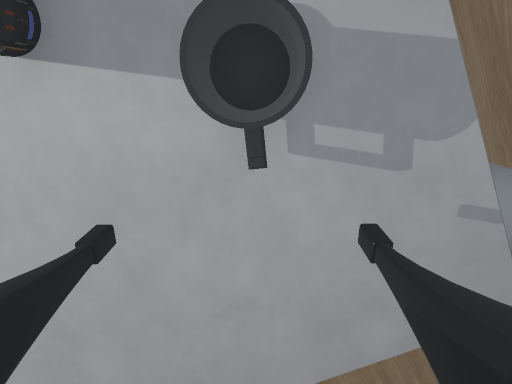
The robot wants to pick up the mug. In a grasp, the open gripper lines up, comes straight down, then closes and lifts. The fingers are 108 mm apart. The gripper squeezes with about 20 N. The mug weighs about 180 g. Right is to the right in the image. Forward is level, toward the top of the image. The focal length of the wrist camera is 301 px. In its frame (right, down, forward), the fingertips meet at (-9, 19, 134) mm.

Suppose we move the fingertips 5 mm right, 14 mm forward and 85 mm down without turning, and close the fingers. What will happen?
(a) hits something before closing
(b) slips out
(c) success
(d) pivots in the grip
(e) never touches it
c

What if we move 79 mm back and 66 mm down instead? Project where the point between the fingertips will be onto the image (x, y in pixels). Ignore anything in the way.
(244, 287)

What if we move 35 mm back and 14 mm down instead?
(239, 280)

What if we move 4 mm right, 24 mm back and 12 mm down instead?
(246, 265)

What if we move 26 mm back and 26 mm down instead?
(240, 254)

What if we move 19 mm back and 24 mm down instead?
(240, 244)

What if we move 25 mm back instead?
(237, 281)

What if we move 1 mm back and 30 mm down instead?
(240, 210)

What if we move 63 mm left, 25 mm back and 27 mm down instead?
(127, 250)
